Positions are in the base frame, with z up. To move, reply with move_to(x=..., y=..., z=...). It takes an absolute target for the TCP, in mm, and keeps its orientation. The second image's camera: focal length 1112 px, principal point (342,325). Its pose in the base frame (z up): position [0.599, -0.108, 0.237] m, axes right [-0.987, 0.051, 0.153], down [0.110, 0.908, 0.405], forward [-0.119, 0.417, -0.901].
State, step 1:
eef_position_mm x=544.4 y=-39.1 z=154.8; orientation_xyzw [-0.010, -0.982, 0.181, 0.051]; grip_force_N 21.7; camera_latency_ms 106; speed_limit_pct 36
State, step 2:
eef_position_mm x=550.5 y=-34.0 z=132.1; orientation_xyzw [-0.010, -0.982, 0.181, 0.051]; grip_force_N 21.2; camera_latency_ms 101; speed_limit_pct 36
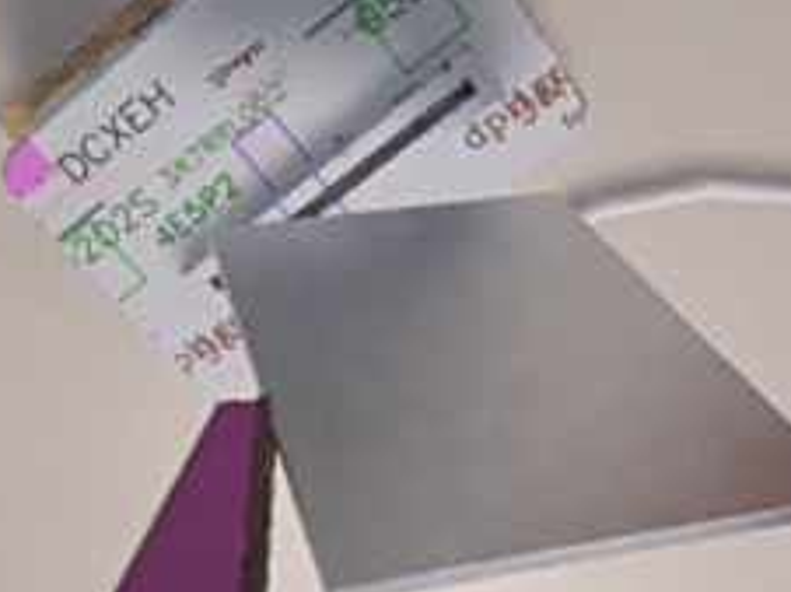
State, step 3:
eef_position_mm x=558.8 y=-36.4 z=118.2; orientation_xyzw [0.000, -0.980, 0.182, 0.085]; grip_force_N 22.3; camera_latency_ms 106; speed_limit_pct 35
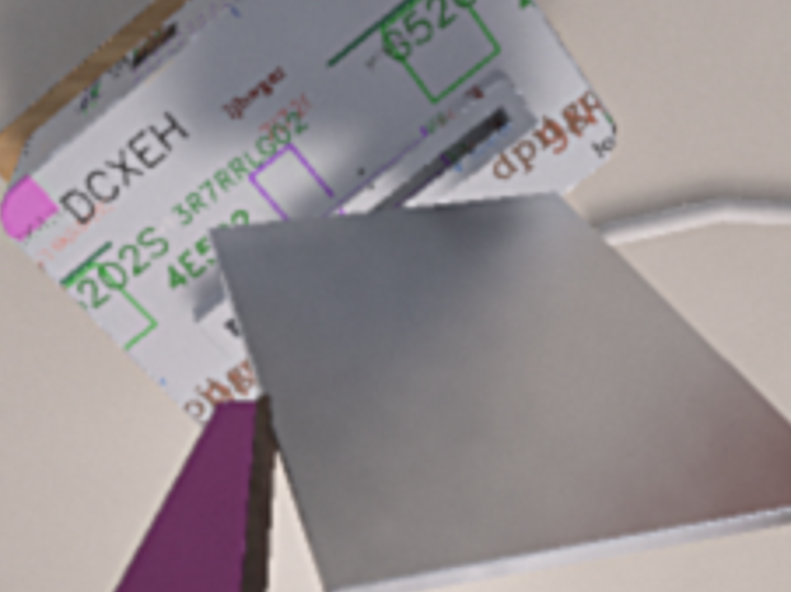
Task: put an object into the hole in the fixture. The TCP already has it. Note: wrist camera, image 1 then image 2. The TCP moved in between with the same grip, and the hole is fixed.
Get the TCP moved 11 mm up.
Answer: move_to(x=558.8, y=-36.4, z=129.2)
